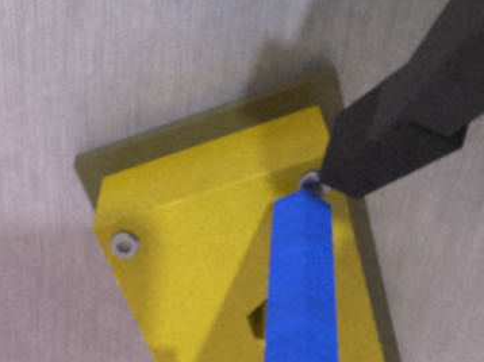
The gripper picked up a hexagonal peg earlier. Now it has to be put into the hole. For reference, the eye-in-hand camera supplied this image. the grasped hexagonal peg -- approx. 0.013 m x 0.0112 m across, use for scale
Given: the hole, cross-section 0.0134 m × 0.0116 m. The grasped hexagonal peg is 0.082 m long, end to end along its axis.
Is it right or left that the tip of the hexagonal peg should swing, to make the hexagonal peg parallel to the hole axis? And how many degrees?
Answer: 7° left
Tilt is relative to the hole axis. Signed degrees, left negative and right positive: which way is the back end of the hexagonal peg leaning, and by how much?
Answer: -7°
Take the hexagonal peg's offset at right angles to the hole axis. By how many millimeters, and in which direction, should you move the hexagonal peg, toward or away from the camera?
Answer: 28 mm away from the camera
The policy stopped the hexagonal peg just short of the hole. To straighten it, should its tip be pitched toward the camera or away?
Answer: Its tip should be pitched away from the camera.
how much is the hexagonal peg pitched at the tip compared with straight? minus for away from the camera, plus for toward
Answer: +4°
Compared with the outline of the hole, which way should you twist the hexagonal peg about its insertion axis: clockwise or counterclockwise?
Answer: Twist it counterclockwise.
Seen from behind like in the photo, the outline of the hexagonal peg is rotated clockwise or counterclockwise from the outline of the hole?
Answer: clockwise
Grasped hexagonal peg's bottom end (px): (300, 216)
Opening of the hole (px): (274, 321)
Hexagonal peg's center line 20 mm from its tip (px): (300, 276)
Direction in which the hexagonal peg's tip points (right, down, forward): [0.15, -0.69, 0.71]
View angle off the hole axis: 36°
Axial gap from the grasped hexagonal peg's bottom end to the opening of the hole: 0.4 cm
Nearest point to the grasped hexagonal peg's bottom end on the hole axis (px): (276, 332)
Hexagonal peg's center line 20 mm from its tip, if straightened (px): (312, 267)
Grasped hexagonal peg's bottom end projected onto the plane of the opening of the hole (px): (298, 206)
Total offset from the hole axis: 2.9 cm
